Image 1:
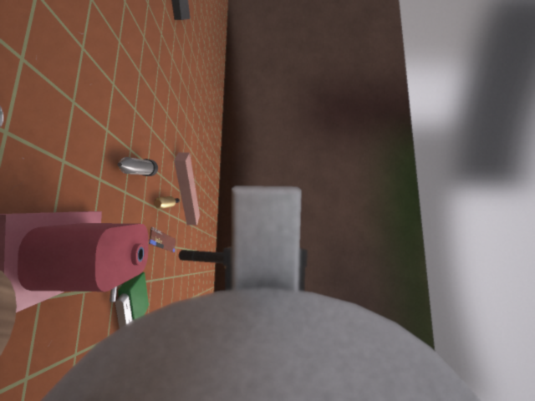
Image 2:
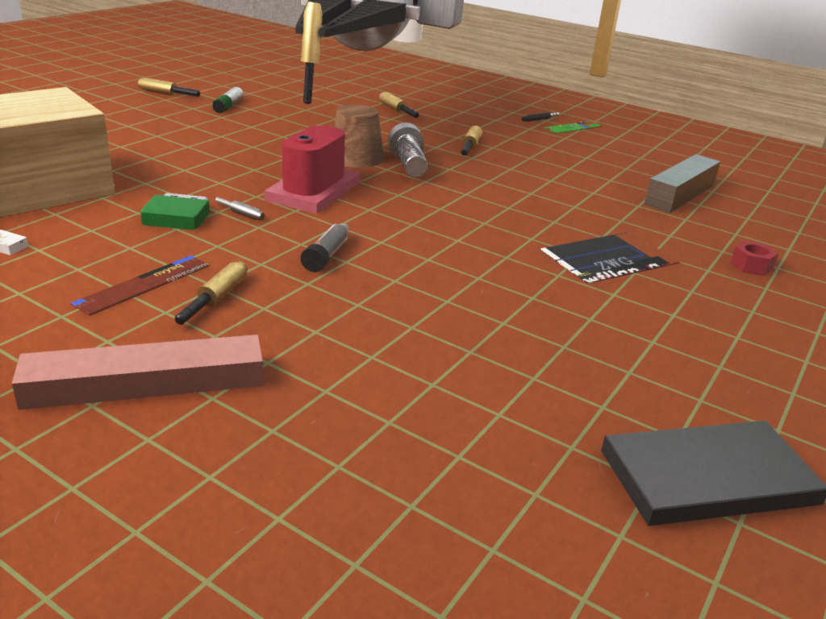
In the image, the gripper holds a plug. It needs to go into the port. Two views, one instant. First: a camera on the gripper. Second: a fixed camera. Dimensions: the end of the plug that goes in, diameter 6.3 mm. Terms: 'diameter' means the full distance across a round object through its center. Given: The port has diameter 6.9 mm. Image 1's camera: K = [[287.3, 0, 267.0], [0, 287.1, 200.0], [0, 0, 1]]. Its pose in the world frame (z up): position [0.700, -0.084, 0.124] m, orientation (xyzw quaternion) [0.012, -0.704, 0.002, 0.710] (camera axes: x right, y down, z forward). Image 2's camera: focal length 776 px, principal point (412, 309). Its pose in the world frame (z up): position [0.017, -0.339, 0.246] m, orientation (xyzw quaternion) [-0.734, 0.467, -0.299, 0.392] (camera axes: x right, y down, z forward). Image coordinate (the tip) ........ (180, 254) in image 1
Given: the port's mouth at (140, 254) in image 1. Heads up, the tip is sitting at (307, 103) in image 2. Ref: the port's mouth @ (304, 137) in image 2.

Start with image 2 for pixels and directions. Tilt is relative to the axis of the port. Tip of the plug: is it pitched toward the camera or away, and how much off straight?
Toward, 9.6°

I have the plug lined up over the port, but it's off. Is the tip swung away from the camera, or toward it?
Toward the camera.

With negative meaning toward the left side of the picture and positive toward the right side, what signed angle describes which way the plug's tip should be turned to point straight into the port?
+3.8°

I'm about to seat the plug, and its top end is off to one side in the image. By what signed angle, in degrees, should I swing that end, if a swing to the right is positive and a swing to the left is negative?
-3.8°

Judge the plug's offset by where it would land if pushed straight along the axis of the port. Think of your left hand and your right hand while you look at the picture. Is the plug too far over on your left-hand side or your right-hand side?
It's too far over on the right-hand side.

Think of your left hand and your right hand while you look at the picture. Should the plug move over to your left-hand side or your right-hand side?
It should move over to the left-hand side.
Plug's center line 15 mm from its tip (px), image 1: (203, 256)
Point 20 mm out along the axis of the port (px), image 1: (173, 254)
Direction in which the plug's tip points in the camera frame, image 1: [-0.98, -0.03, 0.17]
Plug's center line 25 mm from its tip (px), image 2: (309, 68)
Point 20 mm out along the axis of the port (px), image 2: (304, 111)
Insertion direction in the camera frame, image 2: [-0.07, 0.86, 0.51]
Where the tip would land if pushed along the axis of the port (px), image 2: (307, 136)
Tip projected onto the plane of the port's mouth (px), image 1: (138, 254)

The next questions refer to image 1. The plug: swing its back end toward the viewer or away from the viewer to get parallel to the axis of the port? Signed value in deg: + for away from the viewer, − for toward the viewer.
9.9
